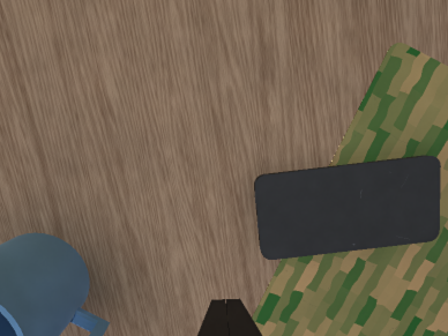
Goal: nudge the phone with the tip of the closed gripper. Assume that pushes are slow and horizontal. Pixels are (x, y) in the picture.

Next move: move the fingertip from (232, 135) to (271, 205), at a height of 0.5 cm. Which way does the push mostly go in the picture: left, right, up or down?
down

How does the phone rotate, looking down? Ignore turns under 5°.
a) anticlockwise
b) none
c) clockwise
a
